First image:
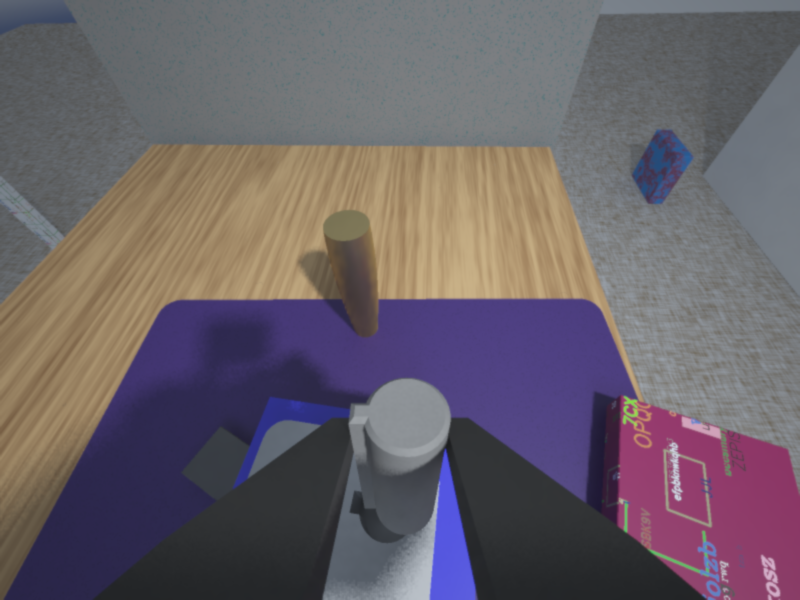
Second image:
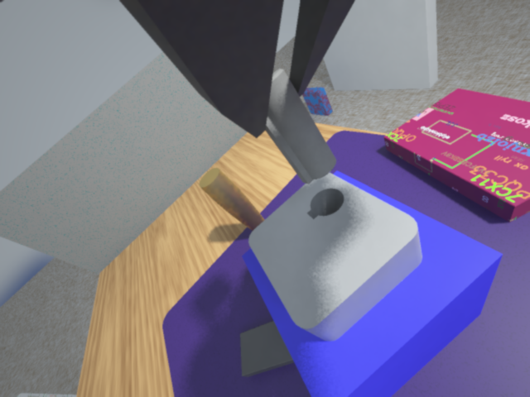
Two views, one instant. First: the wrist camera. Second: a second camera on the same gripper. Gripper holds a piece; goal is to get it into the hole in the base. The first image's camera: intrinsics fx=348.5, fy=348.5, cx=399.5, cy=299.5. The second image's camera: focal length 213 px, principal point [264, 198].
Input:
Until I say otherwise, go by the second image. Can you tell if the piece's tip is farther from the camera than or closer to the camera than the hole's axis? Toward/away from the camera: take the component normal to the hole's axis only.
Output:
farther
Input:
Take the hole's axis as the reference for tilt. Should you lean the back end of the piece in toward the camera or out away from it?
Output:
toward
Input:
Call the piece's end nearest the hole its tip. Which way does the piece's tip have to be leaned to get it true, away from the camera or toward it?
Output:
Away
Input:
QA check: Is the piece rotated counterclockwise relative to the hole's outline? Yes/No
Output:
Yes
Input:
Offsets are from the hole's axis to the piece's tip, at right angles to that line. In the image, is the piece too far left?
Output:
No
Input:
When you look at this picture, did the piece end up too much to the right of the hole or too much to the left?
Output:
right
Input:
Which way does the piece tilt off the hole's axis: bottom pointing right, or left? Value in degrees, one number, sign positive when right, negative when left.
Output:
3.9
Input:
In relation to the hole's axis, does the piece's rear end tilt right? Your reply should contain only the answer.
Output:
no
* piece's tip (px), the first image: [404, 501]
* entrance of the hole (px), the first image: [387, 508]
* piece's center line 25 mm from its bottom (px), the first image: [405, 466]
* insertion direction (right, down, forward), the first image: [0.03, 0.61, 0.79]
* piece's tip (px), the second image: [321, 169]
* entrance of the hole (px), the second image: [326, 201]
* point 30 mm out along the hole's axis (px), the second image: [306, 168]
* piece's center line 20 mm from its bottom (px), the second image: [302, 140]
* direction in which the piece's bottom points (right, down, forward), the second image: [0.59, 0.67, 0.45]
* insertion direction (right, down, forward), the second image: [0.52, 0.60, 0.61]
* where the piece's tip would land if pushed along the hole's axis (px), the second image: [334, 194]
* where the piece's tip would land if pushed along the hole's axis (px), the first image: [405, 510]
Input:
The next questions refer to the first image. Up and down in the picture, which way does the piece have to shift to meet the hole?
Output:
Up
